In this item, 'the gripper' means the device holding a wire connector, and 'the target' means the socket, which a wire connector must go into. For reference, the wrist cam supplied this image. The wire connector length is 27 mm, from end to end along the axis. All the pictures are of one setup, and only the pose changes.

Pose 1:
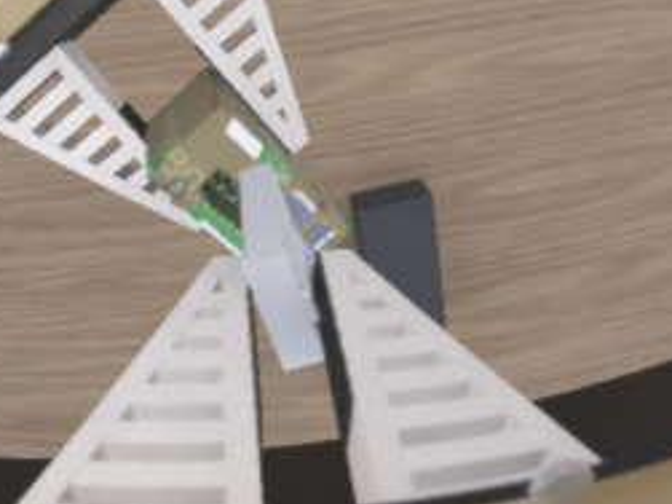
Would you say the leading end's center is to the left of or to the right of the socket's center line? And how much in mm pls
Right, 4 mm
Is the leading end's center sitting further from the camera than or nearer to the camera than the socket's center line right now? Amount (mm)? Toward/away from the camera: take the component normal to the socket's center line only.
Nearer, 2 mm
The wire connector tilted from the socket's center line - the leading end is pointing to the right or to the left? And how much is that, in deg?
Right, 6°
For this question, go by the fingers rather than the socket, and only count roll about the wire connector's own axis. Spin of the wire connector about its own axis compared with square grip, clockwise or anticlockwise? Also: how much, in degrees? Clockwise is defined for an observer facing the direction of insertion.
Anticlockwise, 17°
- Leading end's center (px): [270, 211]

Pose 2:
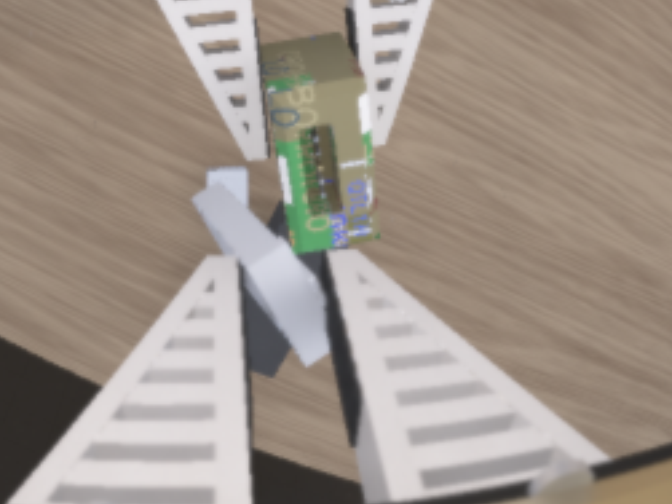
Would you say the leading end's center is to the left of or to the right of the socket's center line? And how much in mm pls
Left, 17 mm
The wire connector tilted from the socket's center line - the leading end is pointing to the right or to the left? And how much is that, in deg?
Left, 19°
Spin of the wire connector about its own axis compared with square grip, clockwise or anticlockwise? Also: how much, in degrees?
Anticlockwise, 25°
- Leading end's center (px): [229, 230]

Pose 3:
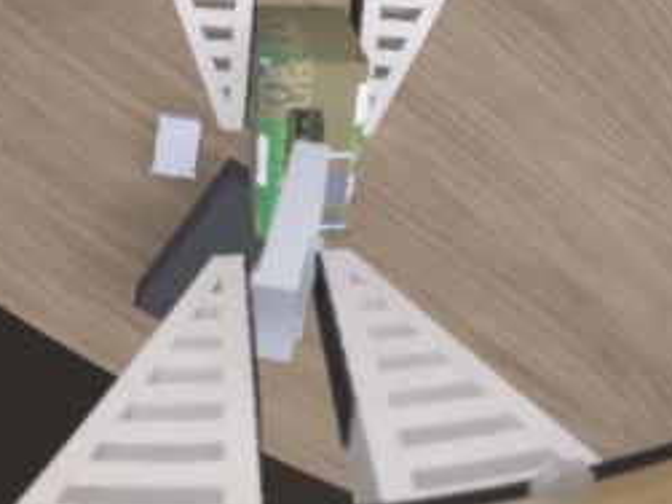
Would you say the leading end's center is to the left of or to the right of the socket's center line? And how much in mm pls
0 mm
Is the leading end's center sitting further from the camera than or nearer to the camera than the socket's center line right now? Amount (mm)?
0 mm
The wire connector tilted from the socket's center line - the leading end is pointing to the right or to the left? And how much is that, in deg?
Right, 19°
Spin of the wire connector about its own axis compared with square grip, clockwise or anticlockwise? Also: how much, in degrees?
0°
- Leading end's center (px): [308, 181]

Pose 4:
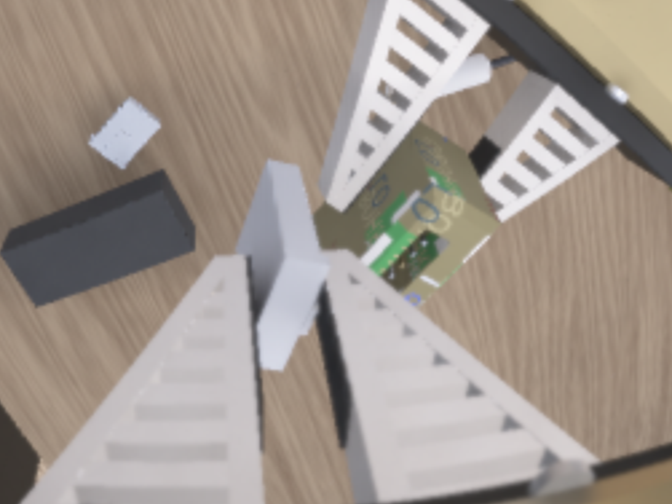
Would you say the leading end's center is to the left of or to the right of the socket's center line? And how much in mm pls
Left, 21 mm
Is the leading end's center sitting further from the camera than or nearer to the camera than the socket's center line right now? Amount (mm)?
Nearer, 20 mm
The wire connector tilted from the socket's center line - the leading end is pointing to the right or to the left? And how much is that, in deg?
Left, 4°
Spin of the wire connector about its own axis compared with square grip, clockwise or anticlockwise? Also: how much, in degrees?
Clockwise, 17°
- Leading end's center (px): [266, 208]

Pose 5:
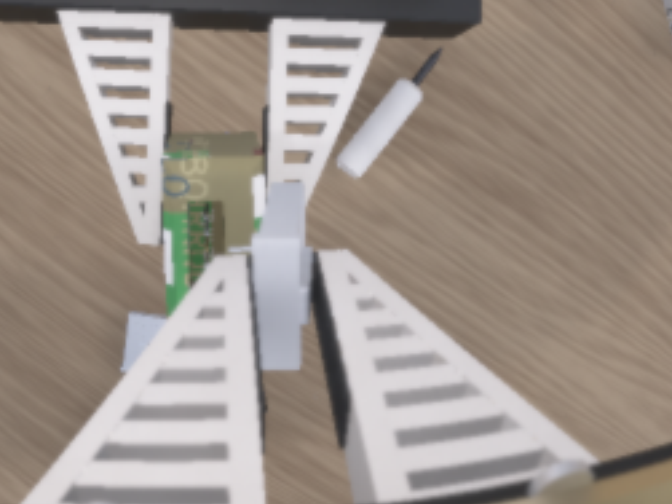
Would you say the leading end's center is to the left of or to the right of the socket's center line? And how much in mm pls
Right, 14 mm
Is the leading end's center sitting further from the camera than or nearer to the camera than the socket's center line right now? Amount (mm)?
Nearer, 3 mm
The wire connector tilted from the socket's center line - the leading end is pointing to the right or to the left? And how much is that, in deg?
Right, 9°
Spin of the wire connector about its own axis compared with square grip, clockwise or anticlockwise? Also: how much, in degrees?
0°
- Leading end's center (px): [288, 233]

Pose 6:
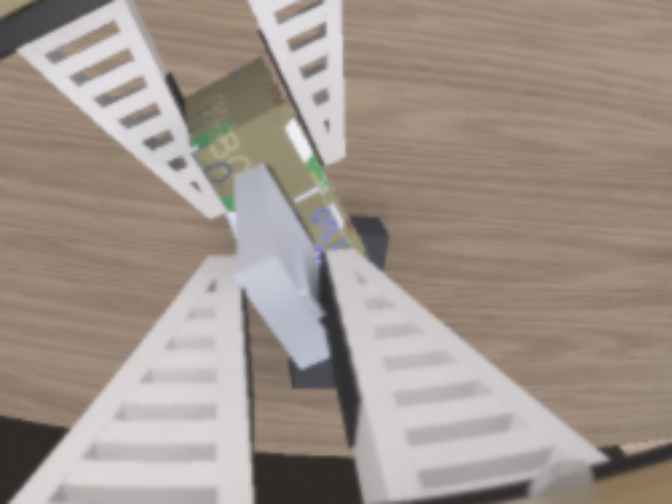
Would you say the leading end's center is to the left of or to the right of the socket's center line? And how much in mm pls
0 mm
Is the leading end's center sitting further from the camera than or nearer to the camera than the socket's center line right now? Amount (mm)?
Nearer, 3 mm
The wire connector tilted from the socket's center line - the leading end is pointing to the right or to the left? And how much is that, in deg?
Right, 5°
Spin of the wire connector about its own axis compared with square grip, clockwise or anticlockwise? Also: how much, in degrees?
Anticlockwise, 27°
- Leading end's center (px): [273, 211]

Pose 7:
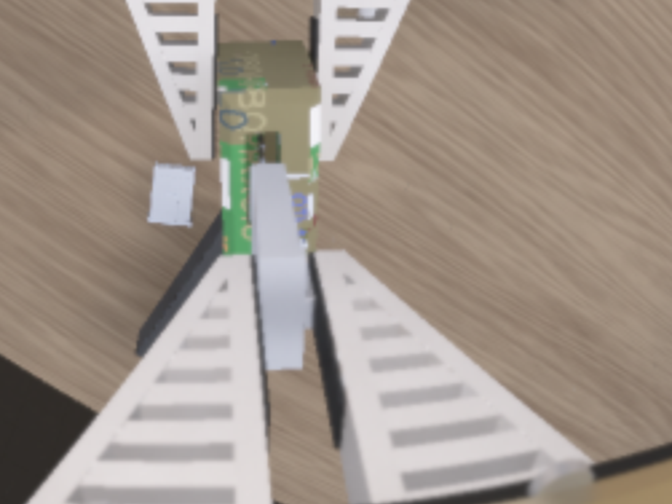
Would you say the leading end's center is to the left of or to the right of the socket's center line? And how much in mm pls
0 mm
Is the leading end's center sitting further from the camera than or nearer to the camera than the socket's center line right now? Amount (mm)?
0 mm
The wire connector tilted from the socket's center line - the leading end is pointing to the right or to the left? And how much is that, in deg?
0°
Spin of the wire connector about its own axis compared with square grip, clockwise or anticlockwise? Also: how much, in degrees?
0°
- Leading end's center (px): [267, 211]

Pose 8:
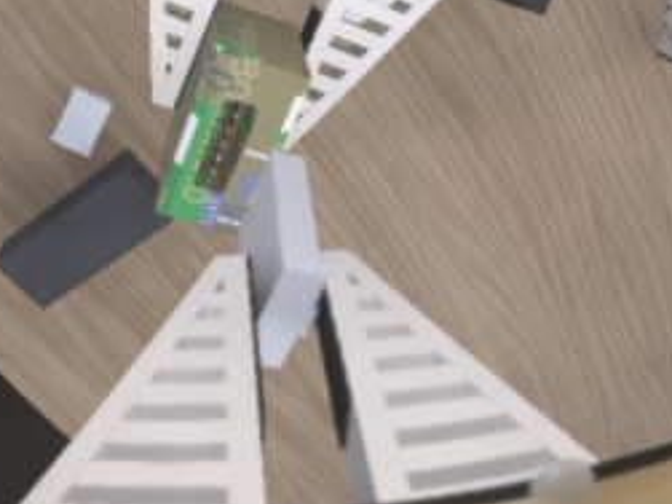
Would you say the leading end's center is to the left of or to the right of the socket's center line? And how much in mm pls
Right, 7 mm
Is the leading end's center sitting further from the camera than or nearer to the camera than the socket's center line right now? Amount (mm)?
Further, 3 mm
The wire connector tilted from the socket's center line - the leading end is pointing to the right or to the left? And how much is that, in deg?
Right, 1°
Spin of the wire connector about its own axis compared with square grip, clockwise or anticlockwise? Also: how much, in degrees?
Clockwise, 17°
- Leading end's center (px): [270, 196]
